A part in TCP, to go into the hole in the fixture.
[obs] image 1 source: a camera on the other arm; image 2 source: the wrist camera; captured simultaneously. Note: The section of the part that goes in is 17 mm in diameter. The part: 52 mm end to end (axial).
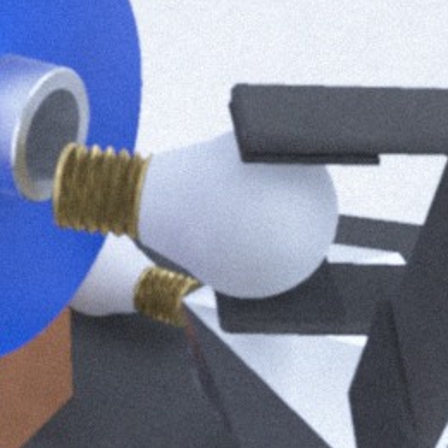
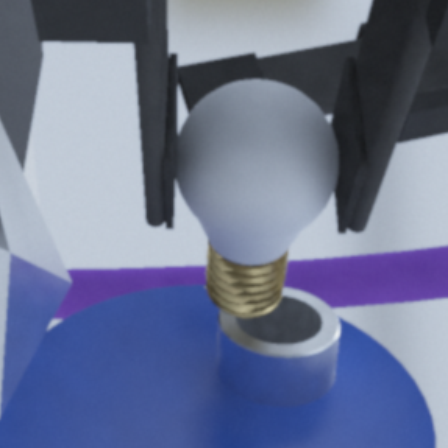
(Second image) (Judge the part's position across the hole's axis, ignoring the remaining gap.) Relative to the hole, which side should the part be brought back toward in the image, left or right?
Right
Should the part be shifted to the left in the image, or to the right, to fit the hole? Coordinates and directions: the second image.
It should be shifted to the right.
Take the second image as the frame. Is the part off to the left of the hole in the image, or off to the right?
It's off to the left.
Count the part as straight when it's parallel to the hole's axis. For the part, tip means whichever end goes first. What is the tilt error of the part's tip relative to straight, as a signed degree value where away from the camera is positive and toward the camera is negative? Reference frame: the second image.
+17°
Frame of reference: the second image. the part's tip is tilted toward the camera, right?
no
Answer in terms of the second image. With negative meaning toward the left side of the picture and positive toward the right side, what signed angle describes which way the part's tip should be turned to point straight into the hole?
+2°
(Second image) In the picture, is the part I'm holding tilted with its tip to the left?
Yes
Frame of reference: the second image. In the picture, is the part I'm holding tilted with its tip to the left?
Yes
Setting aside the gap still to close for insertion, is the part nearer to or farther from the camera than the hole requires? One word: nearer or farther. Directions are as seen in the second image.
farther
